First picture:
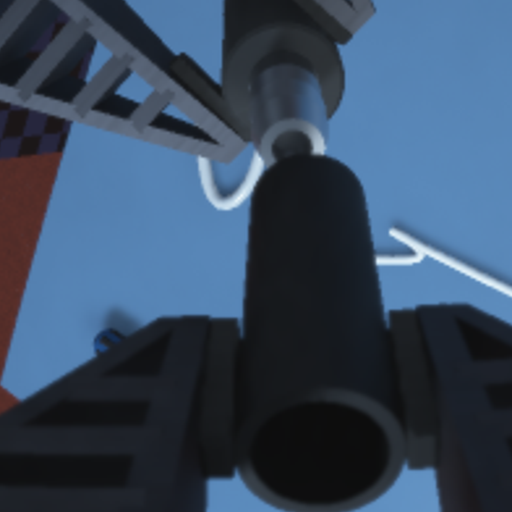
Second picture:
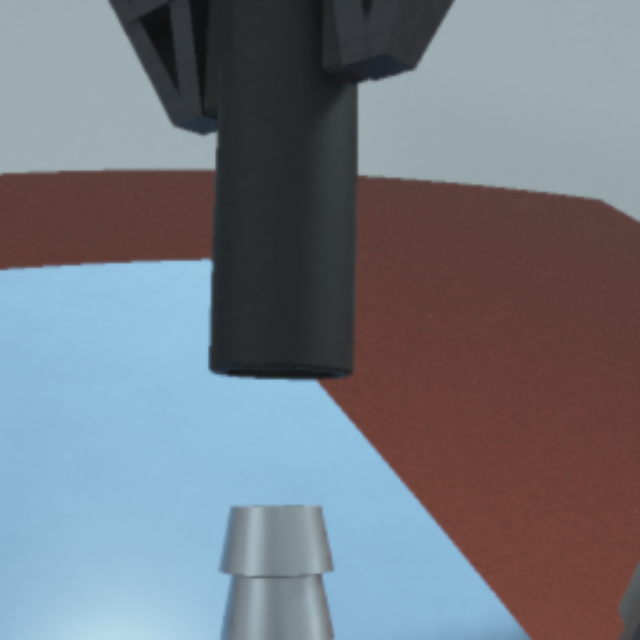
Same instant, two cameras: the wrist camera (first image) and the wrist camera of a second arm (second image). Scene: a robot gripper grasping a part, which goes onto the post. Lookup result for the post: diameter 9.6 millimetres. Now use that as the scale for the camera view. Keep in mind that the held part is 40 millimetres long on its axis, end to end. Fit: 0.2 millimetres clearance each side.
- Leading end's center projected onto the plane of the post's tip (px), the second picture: (282, 505)
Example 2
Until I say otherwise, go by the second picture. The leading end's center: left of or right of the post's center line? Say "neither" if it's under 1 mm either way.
neither
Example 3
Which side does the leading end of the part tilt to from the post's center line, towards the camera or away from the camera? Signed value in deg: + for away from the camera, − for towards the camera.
2
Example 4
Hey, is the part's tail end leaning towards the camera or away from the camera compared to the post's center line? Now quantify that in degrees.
2° towards
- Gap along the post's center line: 11.1 mm
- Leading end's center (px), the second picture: (281, 374)
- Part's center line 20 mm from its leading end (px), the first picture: (312, 306)
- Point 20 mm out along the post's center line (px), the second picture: (273, 267)
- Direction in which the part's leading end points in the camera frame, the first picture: [-0.04, -0.33, 0.94]
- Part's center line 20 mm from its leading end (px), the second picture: (287, 150)
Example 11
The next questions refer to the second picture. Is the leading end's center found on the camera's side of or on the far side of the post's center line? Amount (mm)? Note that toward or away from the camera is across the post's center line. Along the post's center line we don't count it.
1.9 mm to the far side
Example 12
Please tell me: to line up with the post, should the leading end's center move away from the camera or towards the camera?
Towards
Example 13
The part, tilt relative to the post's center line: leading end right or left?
Left
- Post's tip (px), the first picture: (292, 148)
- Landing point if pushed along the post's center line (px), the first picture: (301, 162)
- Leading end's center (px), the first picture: (308, 205)
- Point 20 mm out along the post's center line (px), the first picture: (303, 230)
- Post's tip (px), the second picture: (275, 505)
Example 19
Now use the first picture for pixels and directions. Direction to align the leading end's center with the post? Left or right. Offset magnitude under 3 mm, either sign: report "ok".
ok
